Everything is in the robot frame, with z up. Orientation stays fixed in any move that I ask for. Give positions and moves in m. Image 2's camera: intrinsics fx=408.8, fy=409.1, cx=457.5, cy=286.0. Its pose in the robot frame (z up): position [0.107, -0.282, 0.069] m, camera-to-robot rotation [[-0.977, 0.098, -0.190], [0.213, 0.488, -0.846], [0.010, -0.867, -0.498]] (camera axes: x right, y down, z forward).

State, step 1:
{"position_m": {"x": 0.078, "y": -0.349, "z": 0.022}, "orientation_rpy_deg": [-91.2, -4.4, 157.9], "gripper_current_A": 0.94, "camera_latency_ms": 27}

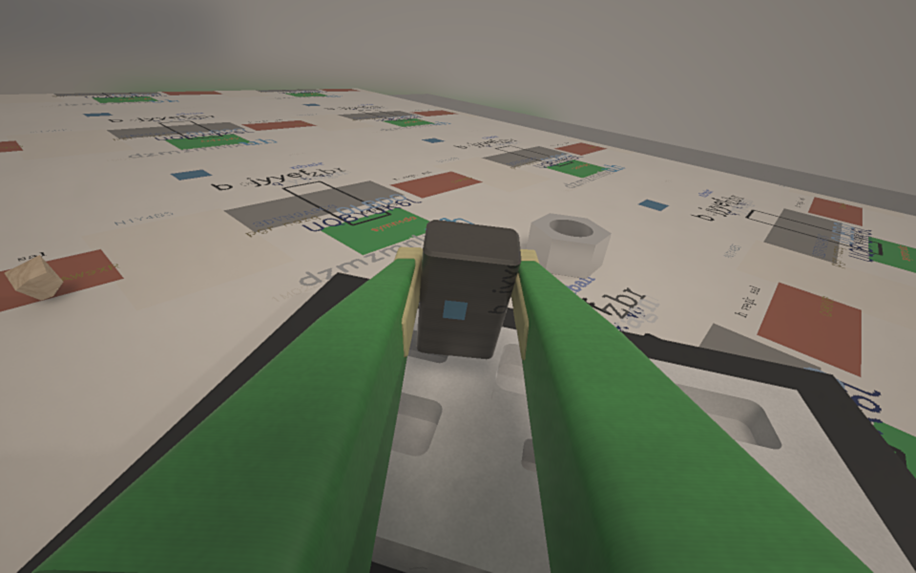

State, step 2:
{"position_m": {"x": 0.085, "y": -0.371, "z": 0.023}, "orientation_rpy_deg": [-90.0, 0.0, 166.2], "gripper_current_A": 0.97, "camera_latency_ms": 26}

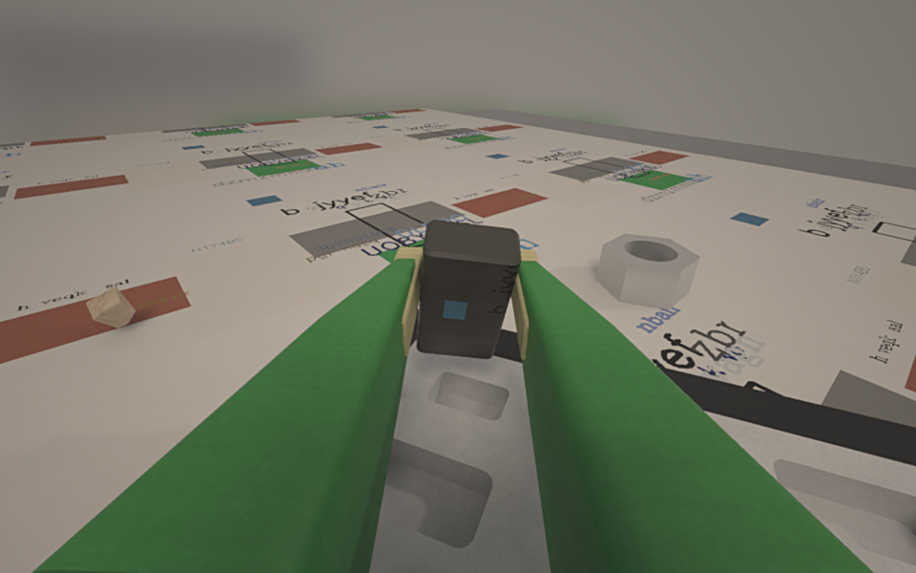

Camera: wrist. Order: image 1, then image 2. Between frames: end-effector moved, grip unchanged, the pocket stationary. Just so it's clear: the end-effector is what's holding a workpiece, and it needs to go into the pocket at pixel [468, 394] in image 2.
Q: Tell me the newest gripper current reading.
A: 0.97 A
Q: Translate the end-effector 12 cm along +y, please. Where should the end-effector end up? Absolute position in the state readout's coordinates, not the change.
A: {"x": 0.085, "y": -0.251, "z": 0.023}
